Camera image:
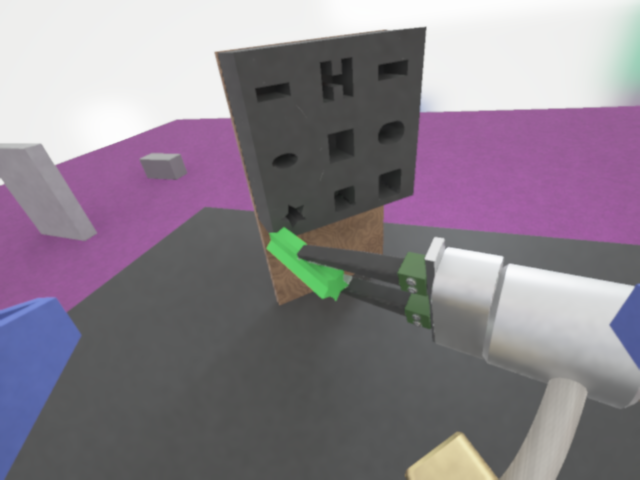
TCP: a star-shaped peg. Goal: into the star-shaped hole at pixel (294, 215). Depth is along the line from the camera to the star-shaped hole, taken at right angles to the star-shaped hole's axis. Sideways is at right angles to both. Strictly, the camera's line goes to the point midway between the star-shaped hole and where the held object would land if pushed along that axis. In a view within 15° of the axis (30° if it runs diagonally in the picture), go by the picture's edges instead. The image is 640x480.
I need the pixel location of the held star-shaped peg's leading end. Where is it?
(278, 240)

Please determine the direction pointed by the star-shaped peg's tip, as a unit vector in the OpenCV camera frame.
[-0.58, -0.42, 0.70]

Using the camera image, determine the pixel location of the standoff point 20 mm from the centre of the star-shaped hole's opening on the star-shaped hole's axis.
(303, 224)

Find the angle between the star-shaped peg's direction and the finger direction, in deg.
21°

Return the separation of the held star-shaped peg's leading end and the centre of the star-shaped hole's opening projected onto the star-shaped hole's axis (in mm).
2 mm

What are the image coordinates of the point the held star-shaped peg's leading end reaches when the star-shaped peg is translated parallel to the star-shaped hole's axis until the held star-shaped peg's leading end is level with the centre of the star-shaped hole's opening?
(277, 238)

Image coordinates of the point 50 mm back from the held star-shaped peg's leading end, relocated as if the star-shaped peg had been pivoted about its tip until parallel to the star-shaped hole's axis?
(298, 268)

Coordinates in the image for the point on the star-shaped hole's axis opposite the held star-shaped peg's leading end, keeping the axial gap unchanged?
(295, 216)

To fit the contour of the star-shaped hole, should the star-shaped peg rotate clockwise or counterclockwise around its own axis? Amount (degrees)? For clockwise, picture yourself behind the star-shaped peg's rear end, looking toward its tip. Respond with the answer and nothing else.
clockwise, 14°

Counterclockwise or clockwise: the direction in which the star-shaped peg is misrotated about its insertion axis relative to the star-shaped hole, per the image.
counterclockwise

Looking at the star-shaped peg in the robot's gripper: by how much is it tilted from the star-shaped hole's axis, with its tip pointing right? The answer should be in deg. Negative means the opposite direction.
-9

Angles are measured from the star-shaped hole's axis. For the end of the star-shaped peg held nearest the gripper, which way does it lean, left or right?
right

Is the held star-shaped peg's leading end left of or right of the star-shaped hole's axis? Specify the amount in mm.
left, 26 mm

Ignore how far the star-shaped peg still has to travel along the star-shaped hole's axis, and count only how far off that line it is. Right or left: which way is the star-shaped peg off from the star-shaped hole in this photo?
It's off to the left.

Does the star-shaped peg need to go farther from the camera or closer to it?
Closer to the camera, by 8 mm.

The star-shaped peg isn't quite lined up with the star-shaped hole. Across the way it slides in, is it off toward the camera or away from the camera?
away

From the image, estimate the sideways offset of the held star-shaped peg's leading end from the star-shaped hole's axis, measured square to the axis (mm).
28 mm
